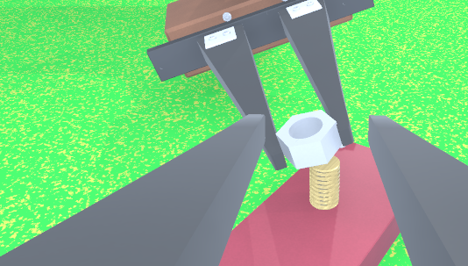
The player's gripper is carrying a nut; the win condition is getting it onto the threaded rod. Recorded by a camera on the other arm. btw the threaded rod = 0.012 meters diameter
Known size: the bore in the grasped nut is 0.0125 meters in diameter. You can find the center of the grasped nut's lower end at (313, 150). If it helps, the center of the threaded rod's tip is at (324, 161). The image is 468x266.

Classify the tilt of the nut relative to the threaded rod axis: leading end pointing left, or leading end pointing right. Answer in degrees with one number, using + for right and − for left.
15
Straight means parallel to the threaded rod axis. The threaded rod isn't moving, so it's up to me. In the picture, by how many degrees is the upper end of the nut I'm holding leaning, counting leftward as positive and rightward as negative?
15°
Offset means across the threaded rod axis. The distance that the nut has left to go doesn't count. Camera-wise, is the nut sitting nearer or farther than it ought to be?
nearer
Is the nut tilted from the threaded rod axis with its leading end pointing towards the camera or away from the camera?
Away
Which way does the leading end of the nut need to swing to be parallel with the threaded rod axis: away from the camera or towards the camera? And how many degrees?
4 deg towards
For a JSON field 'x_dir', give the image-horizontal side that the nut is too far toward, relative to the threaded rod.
left
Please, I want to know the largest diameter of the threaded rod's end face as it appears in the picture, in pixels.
30
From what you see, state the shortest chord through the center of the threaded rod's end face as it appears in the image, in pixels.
18
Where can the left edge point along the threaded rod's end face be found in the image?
(309, 161)
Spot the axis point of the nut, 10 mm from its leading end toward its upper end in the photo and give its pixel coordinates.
(305, 128)
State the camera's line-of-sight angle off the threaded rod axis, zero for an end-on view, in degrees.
55
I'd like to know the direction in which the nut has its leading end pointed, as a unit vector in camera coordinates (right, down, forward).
[0.26, 0.79, 0.56]
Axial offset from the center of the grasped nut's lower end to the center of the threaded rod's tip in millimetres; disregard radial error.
7.0 mm
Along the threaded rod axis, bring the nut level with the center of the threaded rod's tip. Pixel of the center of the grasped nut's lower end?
(313, 165)
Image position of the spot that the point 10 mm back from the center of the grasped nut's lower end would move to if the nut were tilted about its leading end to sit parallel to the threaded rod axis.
(313, 126)
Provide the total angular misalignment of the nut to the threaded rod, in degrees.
15
